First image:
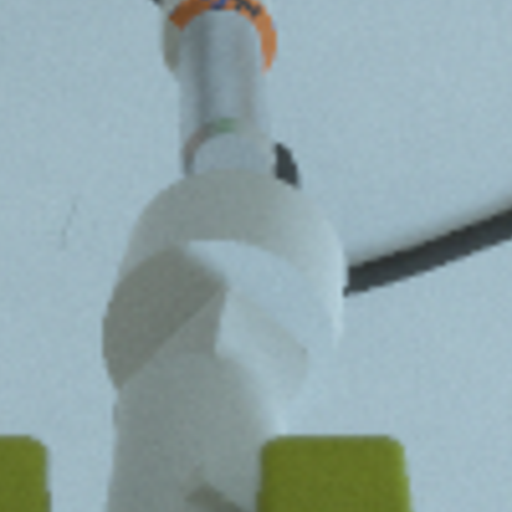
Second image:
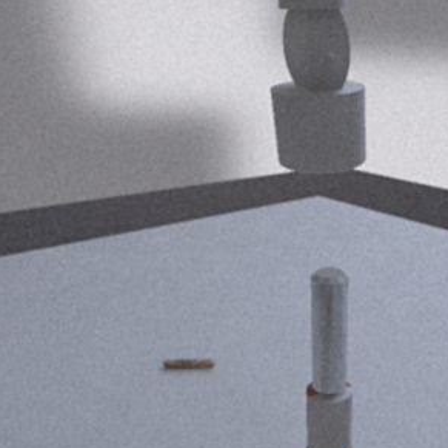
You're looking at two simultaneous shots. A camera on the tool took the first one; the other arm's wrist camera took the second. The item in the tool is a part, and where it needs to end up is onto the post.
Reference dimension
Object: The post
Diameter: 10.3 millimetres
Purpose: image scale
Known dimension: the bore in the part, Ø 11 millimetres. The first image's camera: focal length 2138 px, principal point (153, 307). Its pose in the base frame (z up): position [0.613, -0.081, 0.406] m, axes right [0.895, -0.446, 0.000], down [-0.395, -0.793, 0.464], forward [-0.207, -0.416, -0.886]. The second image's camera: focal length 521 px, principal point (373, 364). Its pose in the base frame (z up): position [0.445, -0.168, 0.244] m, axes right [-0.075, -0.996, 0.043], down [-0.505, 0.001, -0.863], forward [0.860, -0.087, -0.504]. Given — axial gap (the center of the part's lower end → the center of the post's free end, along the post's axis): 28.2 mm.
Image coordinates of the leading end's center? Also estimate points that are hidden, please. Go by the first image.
(234, 268)
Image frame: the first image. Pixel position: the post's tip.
(228, 166)
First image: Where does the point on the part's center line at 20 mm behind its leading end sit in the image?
(213, 369)
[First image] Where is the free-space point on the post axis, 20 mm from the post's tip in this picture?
(234, 247)
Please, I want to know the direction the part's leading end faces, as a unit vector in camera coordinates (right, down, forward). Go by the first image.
[0.13, -0.46, 0.88]
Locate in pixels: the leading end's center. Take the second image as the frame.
(322, 160)
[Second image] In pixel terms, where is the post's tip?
(329, 272)
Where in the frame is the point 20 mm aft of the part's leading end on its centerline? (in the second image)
(316, 65)
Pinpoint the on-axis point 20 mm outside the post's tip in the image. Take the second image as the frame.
(329, 195)
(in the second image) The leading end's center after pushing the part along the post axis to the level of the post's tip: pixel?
(323, 271)
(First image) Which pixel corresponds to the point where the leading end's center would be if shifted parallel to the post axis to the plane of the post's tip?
(225, 151)
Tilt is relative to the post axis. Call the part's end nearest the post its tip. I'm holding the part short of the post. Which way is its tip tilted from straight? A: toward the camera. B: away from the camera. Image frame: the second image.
B
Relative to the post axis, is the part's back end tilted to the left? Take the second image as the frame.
yes
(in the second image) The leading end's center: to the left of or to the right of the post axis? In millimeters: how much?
1.7 mm left
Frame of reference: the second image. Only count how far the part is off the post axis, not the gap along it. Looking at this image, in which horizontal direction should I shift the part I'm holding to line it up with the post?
To the right.
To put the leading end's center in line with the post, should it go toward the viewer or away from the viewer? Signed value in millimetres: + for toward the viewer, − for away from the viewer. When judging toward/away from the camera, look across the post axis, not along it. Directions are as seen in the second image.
+0.5
